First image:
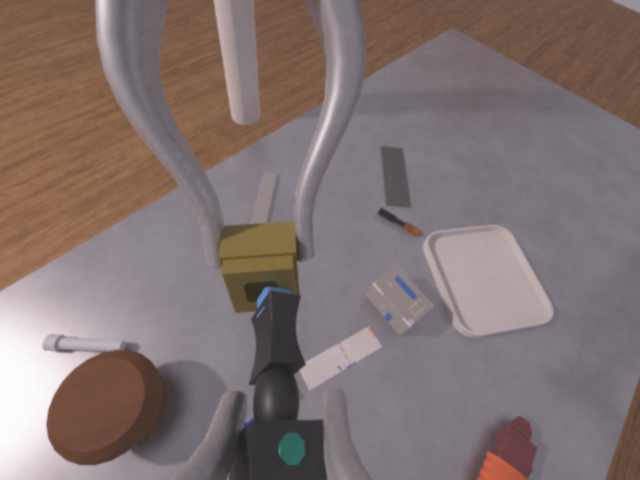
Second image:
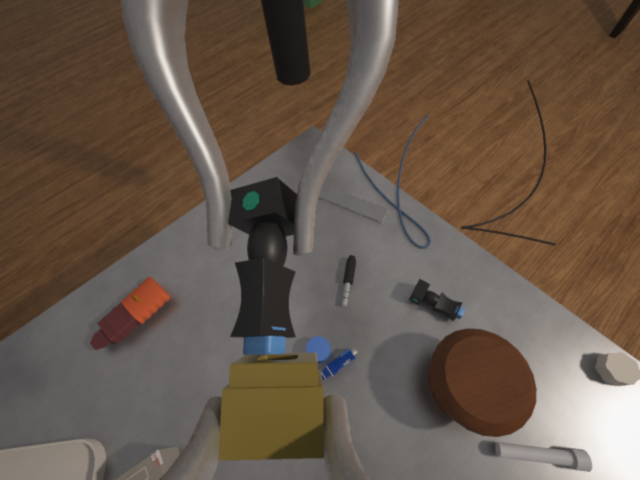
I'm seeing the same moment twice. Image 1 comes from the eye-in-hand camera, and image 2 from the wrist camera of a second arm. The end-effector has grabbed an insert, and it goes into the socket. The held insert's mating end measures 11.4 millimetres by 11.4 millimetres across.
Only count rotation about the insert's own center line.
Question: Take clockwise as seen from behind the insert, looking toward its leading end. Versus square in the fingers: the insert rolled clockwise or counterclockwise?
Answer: Clockwise
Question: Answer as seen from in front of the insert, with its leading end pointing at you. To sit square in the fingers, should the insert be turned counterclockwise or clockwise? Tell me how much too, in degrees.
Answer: 27° clockwise
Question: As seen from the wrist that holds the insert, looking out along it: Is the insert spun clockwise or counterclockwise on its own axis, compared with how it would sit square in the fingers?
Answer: Clockwise
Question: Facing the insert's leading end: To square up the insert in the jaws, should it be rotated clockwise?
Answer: Yes
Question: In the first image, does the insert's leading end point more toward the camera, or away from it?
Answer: Away
